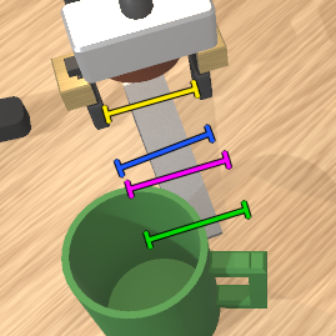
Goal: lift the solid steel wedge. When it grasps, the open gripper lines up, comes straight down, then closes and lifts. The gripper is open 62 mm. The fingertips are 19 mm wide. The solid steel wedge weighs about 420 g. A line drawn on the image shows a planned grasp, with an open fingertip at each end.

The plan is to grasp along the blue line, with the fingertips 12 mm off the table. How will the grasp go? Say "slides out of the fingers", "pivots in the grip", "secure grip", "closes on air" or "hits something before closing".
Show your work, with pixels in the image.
Open fingertips: (119, 168) and (209, 133)
Way in: clear.
The fingers overlap it by 15 mm from their tips.
Width at the pads: 26 mm
Once gripped, the pads press on it head-on.
Weight: about 420 g
Center of mass: (166, 145), 3 mm horizontally from the middle of where it's gripped
The pads can hold that.
Answer: secure grip
